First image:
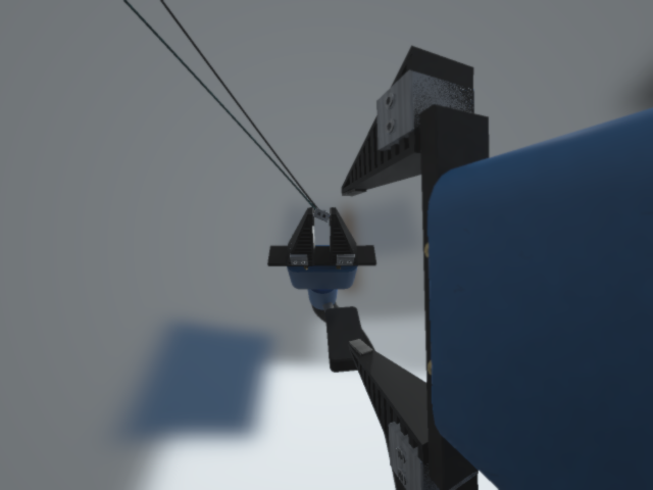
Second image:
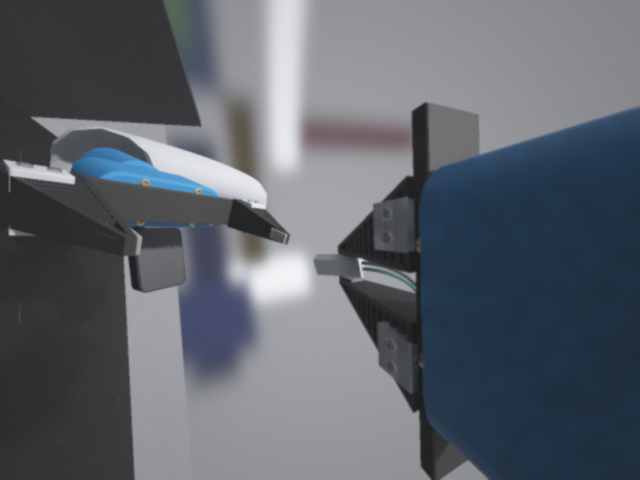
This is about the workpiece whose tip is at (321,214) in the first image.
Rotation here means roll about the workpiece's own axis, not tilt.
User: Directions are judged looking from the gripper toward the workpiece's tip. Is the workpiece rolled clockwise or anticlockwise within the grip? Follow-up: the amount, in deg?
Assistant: Anticlockwise, 24 degrees
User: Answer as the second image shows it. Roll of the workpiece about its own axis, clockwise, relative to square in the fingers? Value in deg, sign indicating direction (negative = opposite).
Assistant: -24
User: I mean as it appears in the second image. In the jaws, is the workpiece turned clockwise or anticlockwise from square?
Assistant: Anticlockwise
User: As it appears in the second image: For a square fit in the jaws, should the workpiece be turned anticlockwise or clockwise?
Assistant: Clockwise
